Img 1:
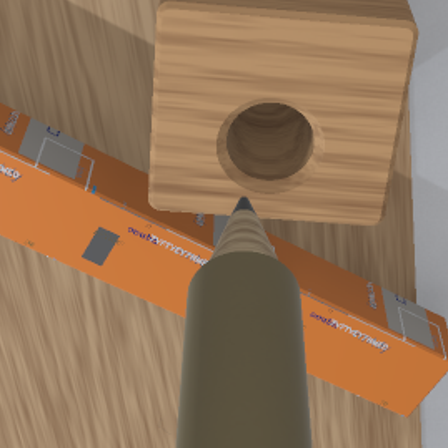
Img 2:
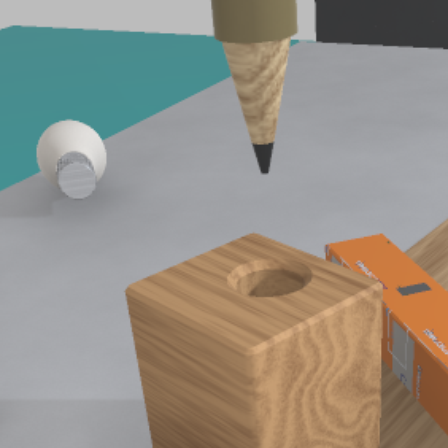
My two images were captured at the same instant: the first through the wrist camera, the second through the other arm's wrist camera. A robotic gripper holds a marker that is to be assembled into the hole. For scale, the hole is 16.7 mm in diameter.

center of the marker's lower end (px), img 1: [243, 200]
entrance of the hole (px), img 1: [270, 146]
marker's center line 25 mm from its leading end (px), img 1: [243, 288]
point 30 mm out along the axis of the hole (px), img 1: [274, 231]
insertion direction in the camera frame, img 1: [0.00, -0.54, 0.84]
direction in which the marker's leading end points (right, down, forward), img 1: [0.00, -0.54, 0.84]
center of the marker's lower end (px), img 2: [264, 172]
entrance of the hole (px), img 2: [269, 277]
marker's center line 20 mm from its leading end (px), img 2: [258, 74]
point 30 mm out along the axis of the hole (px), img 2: [261, 151]
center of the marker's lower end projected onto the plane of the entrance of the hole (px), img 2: [272, 289]
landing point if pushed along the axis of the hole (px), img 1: [243, 125]
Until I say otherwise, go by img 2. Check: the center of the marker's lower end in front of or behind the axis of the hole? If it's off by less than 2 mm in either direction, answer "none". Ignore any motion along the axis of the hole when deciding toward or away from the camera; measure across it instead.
in front
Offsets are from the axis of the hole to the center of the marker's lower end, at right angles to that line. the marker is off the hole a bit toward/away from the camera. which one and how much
toward, 6.7 mm
